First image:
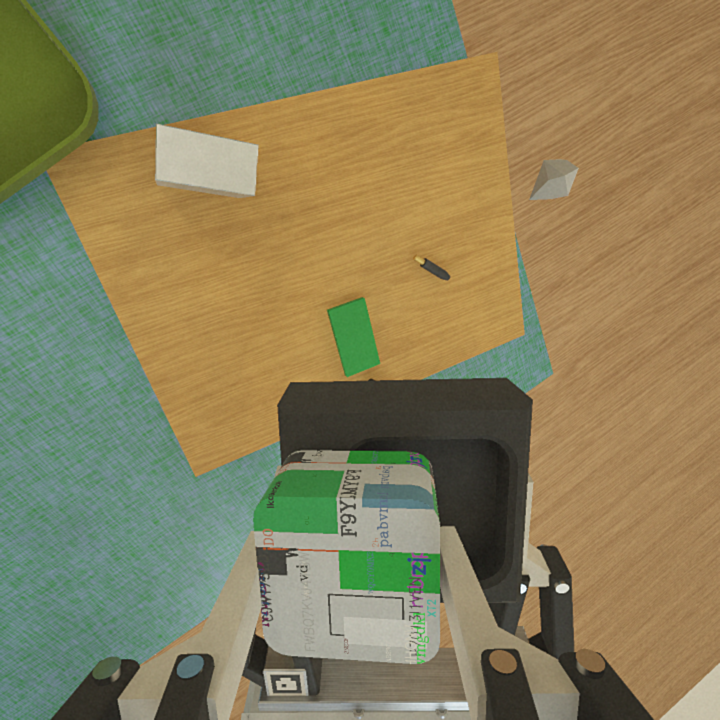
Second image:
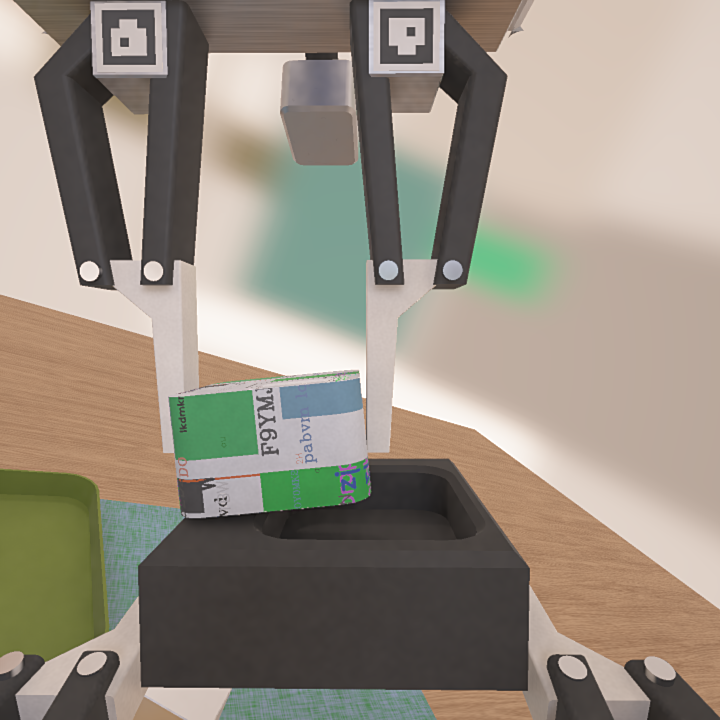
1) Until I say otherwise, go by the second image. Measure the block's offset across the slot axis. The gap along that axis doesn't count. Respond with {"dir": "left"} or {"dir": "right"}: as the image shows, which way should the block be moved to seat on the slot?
{"dir": "right"}
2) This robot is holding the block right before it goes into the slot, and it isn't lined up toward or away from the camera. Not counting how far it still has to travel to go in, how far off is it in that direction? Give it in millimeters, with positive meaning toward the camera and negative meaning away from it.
-2.9 mm
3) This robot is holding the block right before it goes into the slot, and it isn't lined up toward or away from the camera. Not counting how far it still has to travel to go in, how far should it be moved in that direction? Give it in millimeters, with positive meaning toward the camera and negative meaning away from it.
+2.9 mm
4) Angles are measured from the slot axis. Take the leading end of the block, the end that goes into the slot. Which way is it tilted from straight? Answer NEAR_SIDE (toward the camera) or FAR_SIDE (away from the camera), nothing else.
NEAR_SIDE
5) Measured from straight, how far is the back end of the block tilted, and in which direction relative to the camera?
2°, away from the camera
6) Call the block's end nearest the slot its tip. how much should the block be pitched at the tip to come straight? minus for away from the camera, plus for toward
-2°
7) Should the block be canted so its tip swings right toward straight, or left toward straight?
Left
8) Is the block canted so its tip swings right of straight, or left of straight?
Right
